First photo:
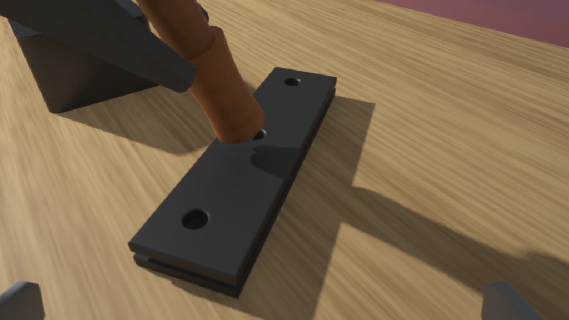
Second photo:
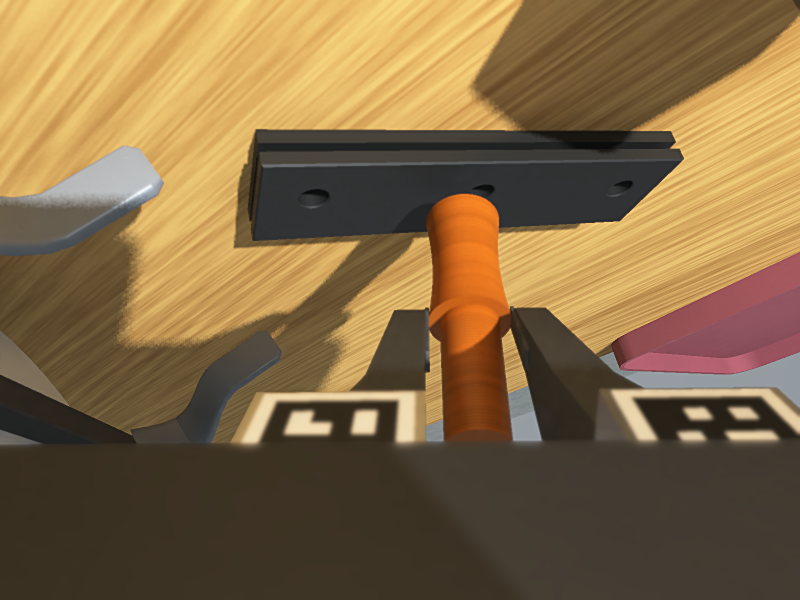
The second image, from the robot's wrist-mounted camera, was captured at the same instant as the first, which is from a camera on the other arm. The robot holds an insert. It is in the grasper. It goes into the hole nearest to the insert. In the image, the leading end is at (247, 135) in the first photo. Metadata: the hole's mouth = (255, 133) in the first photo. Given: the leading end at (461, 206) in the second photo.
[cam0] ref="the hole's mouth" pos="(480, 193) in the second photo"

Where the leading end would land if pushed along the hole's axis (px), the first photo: (247, 144)
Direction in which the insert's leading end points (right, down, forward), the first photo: [0.30, 0.59, 0.75]
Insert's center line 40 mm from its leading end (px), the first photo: (184, 30)
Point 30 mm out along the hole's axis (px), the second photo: (516, 305)
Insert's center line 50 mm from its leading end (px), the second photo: (474, 384)

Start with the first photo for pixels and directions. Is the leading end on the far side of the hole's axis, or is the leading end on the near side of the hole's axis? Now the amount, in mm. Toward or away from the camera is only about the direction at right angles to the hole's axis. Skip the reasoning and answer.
Near side, 6 mm
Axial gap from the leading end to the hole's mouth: 4 mm

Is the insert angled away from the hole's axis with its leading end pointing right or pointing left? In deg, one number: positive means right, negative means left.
20

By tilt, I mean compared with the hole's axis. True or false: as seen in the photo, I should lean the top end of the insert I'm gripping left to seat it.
False
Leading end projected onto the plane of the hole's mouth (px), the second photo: (457, 193)
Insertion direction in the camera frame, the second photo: [-0.22, -0.90, 0.39]

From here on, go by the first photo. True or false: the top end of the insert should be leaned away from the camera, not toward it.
True
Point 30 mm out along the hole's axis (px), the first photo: (252, 50)
